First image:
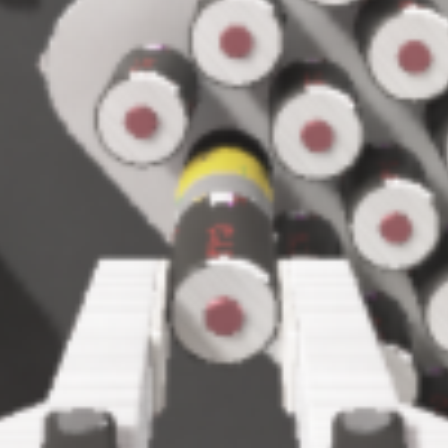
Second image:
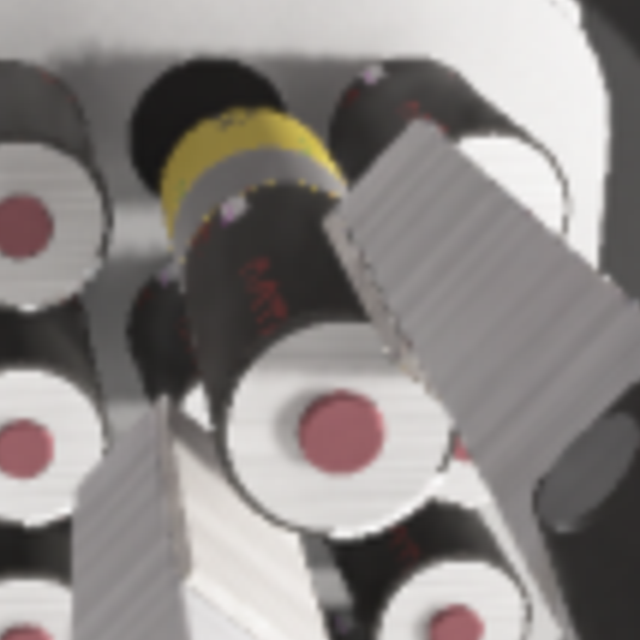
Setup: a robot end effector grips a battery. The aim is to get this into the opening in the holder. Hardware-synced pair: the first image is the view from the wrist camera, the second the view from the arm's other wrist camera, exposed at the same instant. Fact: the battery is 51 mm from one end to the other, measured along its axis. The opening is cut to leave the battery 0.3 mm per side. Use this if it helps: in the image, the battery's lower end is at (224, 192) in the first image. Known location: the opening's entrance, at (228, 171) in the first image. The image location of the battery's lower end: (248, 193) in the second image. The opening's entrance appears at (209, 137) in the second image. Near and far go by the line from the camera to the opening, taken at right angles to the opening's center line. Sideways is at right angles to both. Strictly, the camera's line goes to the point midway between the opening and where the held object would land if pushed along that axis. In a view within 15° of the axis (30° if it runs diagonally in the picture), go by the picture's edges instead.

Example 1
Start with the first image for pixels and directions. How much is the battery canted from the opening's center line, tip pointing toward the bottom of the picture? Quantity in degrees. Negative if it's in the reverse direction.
-3
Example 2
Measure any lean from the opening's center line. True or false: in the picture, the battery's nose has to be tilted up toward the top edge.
False
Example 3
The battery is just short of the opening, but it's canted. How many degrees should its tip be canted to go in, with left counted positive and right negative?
-2°
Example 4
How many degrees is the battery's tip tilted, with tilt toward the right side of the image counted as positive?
-2°
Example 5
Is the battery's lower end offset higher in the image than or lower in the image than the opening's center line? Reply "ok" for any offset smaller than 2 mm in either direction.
ok
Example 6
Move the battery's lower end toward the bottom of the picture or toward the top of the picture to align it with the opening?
Down
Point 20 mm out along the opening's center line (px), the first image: (224, 202)
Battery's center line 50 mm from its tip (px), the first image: (224, 314)
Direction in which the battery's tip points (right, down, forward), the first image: [0.00, -0.35, 0.94]
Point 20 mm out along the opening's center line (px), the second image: (245, 198)
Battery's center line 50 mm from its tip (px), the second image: (339, 428)
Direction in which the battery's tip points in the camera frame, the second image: [0.00, -0.36, 0.93]
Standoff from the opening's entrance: 17.1 mm
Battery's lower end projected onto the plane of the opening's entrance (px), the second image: (217, 142)
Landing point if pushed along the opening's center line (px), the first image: (227, 166)
